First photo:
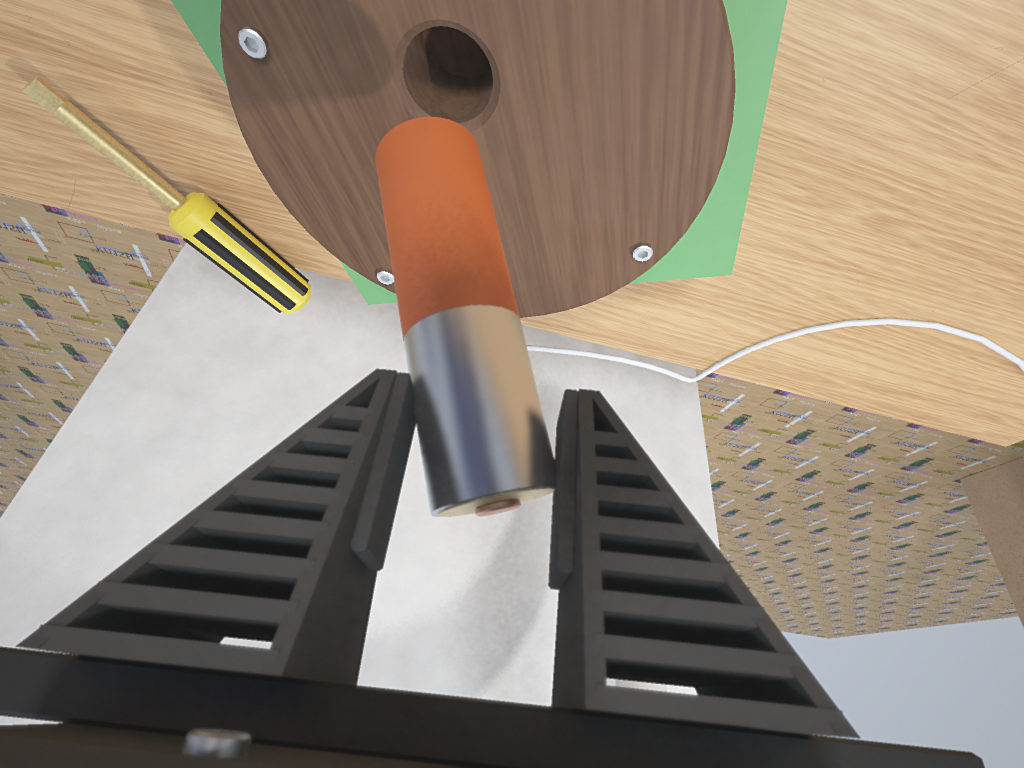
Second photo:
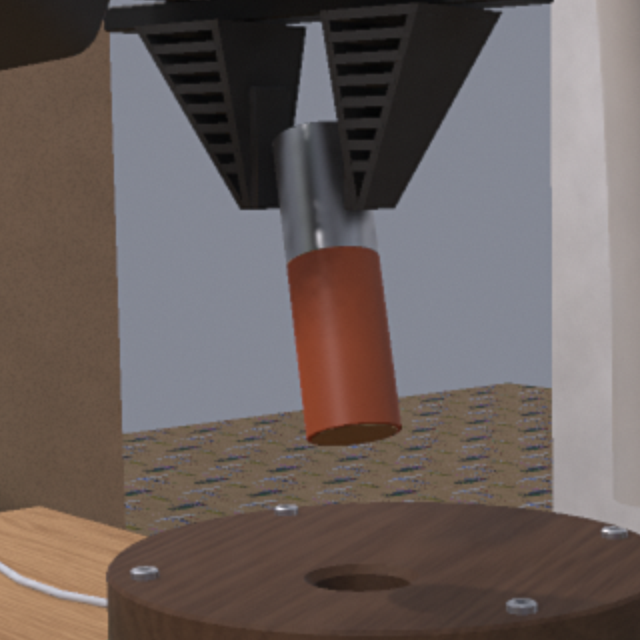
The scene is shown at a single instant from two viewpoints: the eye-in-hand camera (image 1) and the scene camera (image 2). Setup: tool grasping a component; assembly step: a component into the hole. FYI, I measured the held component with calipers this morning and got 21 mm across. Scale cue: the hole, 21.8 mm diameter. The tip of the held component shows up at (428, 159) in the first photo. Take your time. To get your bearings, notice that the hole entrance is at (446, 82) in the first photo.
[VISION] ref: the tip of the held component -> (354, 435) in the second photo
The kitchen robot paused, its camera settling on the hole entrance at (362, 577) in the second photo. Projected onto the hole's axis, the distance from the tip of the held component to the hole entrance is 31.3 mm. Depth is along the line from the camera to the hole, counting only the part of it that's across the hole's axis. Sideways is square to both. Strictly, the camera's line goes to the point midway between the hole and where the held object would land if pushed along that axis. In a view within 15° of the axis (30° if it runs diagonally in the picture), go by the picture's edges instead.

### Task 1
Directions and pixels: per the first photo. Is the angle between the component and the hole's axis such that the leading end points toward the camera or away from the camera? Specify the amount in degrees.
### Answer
6° toward
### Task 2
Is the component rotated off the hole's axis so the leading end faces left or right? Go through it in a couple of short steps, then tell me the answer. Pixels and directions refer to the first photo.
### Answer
Leading end at (428, 159)
50 mm back along its center line: (473, 386)
If it were straight, that would be at (365, 355)
The difference has a component of 117.0 px right
At about 6.32 px/mm, that's 117.0 / 6.32 = 18.5 mm
Its tail end leans asin(18.5 / 50) = 22° that way, so its leading end points left
Final answer: Left
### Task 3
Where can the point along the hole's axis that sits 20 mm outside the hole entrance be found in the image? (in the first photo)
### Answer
(431, 128)
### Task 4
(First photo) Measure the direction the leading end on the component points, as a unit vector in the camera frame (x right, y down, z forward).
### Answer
[-0.21, -0.92, 0.32]
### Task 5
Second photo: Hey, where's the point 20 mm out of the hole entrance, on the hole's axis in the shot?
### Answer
(360, 487)
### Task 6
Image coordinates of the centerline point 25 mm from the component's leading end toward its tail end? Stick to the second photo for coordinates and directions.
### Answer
(340, 326)
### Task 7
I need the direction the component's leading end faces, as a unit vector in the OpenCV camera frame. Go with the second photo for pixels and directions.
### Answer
[0.12, 0.96, -0.26]
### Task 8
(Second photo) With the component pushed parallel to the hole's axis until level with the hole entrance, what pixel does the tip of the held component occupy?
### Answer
(356, 576)
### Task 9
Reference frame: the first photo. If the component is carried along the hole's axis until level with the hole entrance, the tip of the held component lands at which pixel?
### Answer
(452, 82)
